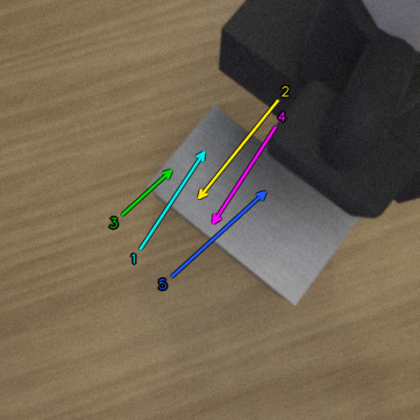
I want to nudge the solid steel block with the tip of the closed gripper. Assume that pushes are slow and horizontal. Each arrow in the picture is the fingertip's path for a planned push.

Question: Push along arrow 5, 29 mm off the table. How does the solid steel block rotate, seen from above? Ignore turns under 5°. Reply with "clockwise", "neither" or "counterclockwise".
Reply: neither
